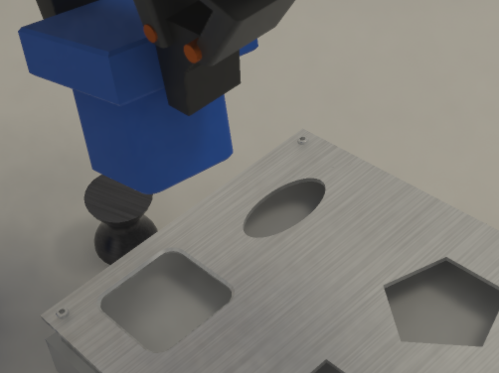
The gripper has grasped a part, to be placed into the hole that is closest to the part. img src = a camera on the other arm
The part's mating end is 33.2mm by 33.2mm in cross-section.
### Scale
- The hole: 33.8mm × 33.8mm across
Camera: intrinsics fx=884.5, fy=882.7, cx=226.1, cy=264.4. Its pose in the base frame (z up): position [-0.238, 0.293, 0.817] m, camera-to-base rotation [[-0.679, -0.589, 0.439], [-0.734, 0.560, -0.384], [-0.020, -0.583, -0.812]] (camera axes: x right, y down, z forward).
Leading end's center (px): (162, 162)
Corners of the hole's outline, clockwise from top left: (93, 301), (171, 245), (238, 292), (157, 356)
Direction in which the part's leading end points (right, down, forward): [0.15, 0.84, 0.52]
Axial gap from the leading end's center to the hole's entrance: 44.2 mm
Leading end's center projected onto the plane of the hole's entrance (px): (189, 264)
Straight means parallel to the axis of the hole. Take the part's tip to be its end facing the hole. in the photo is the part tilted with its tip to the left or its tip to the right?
left
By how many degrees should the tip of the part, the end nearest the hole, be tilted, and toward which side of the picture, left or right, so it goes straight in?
3° to the right
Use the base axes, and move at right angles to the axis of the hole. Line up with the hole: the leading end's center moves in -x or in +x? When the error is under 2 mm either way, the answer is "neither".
-x
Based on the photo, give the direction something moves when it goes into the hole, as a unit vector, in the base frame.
[-0.20, 0.00, -0.98]
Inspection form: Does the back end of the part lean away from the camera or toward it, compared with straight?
The back end leans 14° away from the camera.
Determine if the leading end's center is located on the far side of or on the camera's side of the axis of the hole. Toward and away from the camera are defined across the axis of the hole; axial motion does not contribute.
Far side
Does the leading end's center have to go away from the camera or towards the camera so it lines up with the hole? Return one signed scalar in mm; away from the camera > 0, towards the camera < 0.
-11.4
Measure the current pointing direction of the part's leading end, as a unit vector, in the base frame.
[-0.37, 0.16, -0.92]
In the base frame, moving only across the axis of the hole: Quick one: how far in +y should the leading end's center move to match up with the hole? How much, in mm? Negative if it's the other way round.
+14.8
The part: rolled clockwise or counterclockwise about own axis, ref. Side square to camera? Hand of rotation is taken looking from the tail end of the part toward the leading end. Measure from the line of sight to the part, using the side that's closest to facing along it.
Counterclockwise
